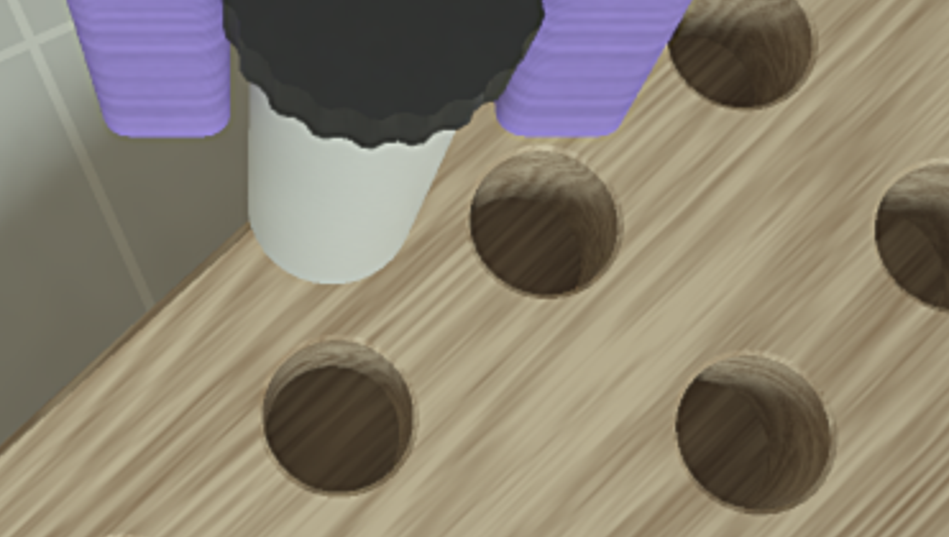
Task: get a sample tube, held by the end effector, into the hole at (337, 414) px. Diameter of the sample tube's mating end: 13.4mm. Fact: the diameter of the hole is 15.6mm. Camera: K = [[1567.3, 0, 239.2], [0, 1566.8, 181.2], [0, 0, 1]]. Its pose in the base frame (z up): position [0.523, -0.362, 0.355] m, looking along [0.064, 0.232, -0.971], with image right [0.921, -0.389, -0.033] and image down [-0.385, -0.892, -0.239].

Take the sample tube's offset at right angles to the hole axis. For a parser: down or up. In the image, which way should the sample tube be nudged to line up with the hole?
down
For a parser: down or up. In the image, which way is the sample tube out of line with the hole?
up
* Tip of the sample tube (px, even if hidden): x=329, y=205
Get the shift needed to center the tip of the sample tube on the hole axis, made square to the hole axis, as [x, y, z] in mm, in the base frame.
[-3.8, -12.8, 0.0]
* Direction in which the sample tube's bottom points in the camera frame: [0.00, 0.26, 0.97]
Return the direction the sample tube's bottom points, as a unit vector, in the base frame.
[-0.04, -0.01, -1.00]
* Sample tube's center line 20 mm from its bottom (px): x=346, y=134
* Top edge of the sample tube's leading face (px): x=328, y=134
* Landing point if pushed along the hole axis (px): x=321, y=287
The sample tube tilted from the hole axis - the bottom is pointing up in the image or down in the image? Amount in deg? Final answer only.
Down, 1 deg
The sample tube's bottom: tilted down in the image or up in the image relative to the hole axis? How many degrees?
Down, 1 deg
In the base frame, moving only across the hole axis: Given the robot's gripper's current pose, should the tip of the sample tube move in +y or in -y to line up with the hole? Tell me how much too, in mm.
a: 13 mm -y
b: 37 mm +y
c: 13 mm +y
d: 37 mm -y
a
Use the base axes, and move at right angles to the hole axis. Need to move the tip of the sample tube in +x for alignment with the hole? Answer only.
No
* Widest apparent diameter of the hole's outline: 153 px
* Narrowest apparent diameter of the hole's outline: 150 px
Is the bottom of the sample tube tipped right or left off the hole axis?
Left
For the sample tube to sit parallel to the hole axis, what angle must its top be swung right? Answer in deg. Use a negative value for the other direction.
-2
